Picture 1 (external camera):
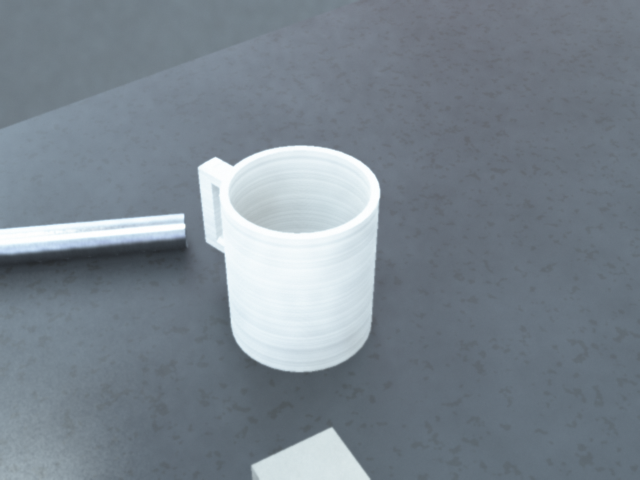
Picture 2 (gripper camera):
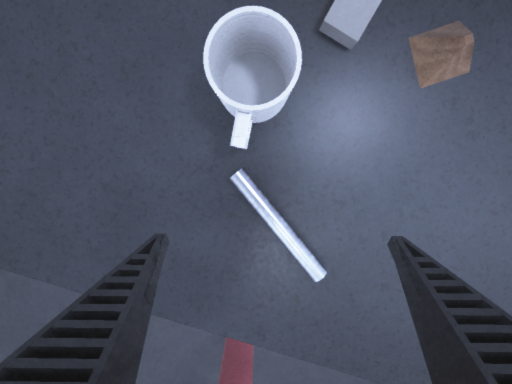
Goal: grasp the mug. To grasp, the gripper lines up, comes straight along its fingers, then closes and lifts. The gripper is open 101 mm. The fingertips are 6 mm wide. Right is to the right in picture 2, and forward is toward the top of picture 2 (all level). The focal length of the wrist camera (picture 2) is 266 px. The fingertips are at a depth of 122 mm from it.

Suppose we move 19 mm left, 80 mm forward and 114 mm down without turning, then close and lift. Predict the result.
It's held firmly, and lifts cleanly.

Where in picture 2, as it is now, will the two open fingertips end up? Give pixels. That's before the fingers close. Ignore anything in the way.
(186, 103) and (306, 104)

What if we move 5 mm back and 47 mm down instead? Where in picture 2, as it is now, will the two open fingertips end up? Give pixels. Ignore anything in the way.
(193, 222) and (352, 223)
